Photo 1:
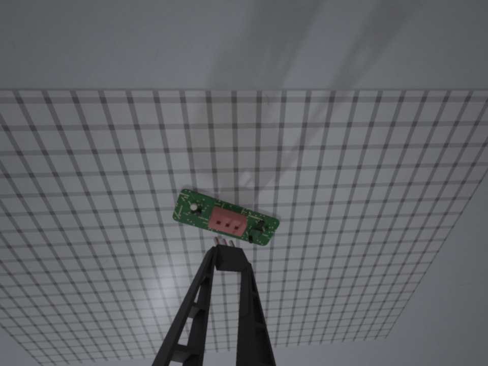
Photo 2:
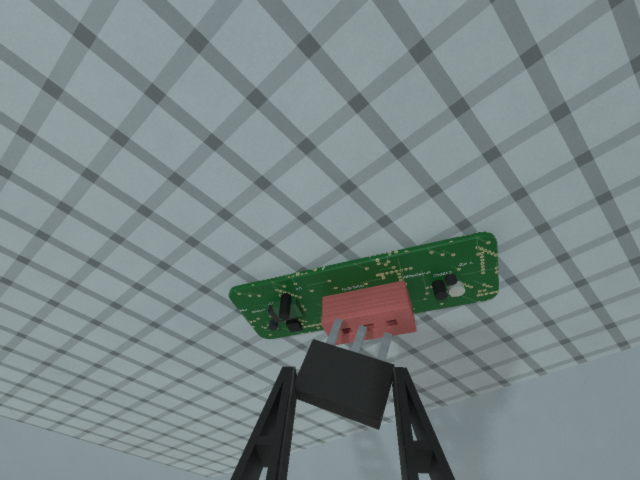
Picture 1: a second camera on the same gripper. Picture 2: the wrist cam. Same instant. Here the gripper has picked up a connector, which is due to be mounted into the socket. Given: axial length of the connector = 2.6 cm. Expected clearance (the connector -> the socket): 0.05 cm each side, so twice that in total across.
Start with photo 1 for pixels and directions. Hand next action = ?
Tilt the connector's rear end 20° left and 7° closer to the camera, pivoting on its leading end. Twist it 14° counterclockwise, as seen from its rear end. Shift the connector 3.0 mm right and 9.4 mm closer to the camera. Then slide it straight in.
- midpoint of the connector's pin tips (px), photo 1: [223, 239]
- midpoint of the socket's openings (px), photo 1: [227, 225]
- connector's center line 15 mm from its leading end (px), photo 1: [229, 254]
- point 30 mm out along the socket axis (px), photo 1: [226, 253]
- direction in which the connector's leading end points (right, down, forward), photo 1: [-0.39, -0.52, 0.76]
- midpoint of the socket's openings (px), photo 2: [369, 327]
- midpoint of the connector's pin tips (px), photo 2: [363, 327]
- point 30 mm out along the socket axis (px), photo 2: [377, 415]
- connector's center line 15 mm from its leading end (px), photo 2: [348, 371]
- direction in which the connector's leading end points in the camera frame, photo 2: [0.37, -0.72, 0.59]
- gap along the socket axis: 6.4 mm
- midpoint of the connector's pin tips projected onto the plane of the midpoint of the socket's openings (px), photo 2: [362, 311]
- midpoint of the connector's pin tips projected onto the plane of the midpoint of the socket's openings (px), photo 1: [223, 234]
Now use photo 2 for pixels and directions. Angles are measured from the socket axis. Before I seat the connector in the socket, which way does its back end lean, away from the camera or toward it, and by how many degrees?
Away from the camera, by 4 degrees.
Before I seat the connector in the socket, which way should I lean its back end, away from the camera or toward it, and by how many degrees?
Toward the camera, by 4 degrees.
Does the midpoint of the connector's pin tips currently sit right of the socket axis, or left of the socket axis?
left
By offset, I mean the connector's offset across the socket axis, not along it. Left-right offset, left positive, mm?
2.0 mm
